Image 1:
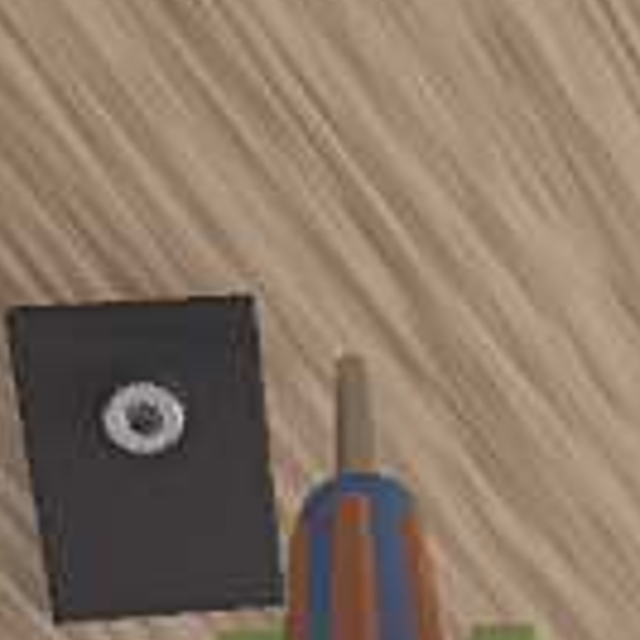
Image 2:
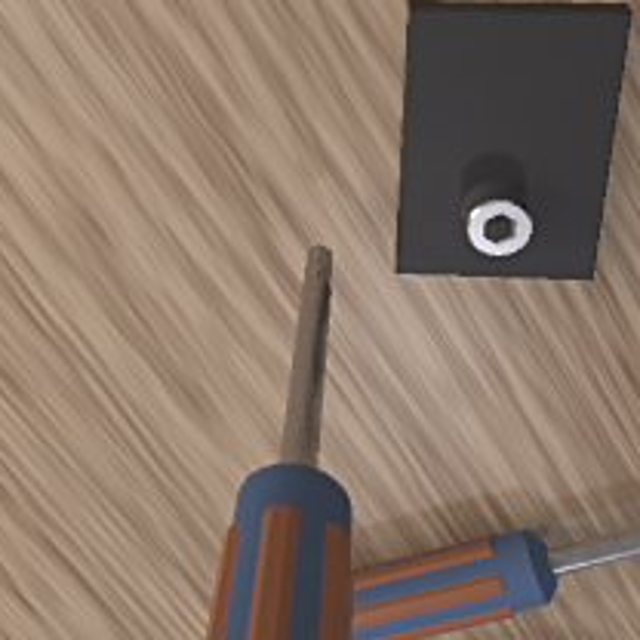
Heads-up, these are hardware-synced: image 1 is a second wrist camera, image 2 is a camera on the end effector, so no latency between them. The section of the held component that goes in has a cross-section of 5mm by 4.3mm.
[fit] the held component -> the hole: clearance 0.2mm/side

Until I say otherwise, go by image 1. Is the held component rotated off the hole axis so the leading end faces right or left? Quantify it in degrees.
2° left
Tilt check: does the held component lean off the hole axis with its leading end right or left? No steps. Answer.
Left
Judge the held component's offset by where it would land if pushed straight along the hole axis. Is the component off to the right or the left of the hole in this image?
The right
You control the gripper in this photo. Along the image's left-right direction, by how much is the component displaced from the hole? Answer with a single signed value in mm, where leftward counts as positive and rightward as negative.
-27 mm
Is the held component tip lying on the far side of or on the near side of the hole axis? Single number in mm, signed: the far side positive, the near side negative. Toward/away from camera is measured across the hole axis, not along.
-15
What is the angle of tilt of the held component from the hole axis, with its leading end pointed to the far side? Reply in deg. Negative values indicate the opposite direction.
1
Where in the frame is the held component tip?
(350, 367)
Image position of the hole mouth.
(142, 420)
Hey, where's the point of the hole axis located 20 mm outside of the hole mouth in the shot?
(120, 477)
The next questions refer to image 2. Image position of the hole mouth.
(500, 229)
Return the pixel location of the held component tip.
(320, 255)
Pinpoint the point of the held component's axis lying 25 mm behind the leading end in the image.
(310, 350)
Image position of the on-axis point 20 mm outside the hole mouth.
(520, 301)
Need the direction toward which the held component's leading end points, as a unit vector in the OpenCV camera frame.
[0.12, -0.40, 0.91]
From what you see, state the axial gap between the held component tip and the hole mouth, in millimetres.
0
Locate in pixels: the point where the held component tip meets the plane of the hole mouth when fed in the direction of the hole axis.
(320, 254)
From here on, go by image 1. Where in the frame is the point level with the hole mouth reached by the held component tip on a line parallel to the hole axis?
(350, 366)
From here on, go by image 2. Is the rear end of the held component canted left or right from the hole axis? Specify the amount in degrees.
2° left
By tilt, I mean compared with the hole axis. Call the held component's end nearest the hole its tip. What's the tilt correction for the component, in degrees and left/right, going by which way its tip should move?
2° left
